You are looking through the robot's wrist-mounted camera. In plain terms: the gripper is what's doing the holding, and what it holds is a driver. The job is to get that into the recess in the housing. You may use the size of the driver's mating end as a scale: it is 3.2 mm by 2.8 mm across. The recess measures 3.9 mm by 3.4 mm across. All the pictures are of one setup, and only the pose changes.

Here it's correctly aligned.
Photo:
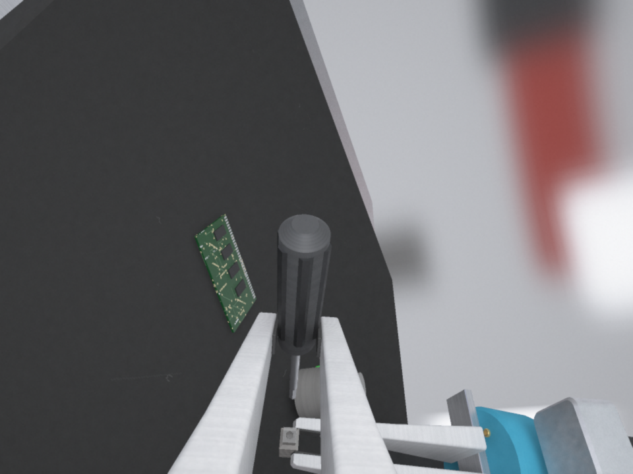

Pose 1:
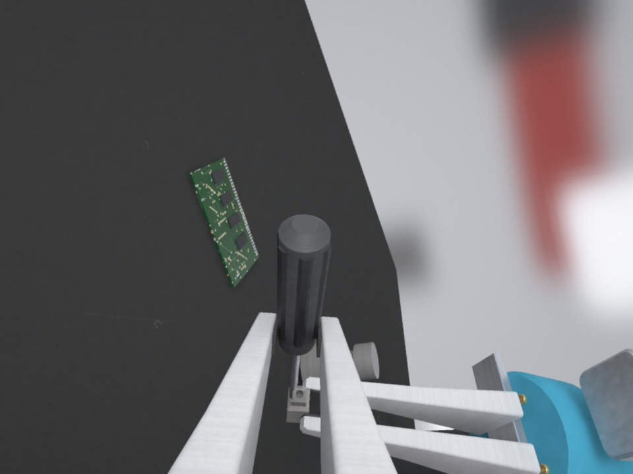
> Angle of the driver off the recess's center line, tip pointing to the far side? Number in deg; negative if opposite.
0
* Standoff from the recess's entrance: 8.7 mm

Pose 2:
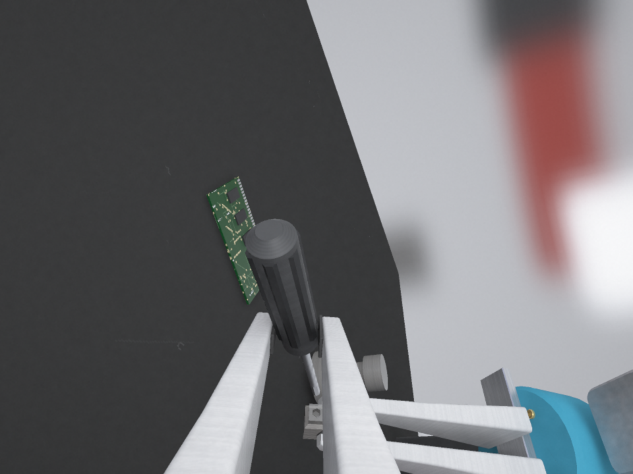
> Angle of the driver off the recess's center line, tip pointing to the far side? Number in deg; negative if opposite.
+4
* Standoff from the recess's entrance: 20.2 mm

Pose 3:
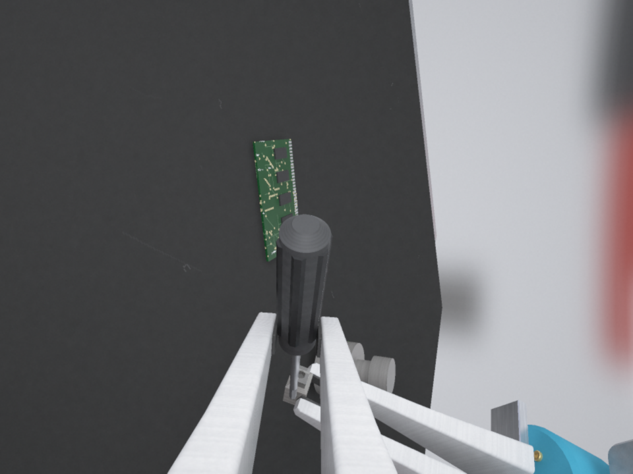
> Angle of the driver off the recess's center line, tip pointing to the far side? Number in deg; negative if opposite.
+1
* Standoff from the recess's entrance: 0.2 mm

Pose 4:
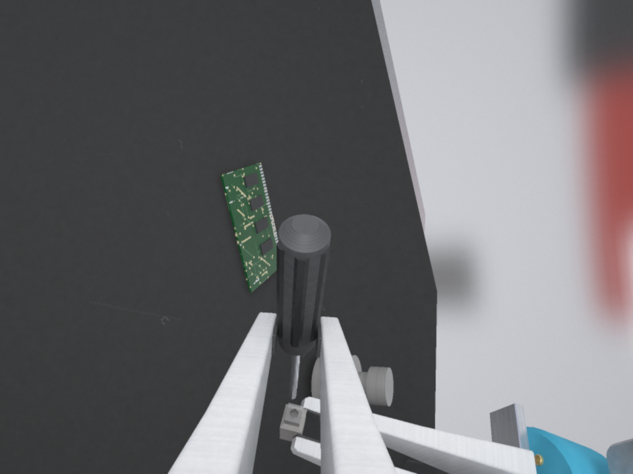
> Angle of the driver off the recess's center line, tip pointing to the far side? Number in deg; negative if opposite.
0
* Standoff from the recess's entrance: 9.7 mm

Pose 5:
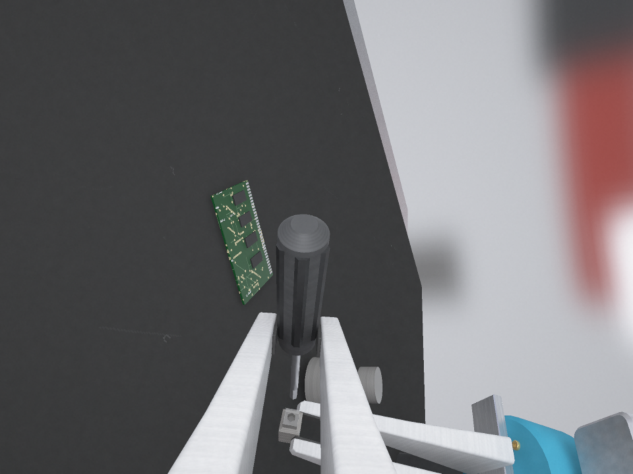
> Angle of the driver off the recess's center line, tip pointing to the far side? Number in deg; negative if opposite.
0
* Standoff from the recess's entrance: 25.9 mm

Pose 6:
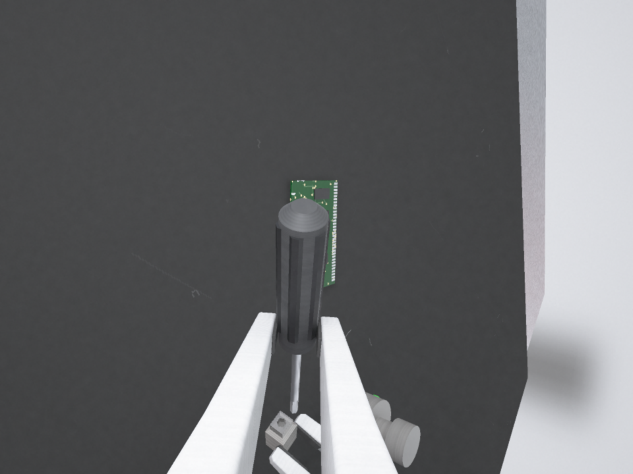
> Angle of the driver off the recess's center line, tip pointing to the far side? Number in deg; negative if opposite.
-3
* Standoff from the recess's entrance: 11.3 mm

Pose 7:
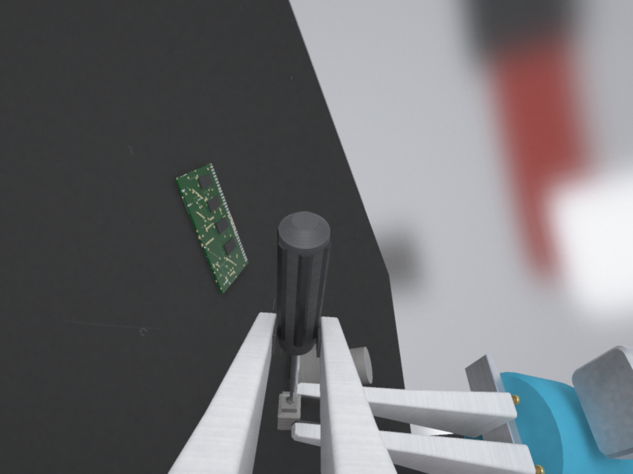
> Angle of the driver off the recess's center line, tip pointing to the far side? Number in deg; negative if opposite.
0
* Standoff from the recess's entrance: 7.4 mm
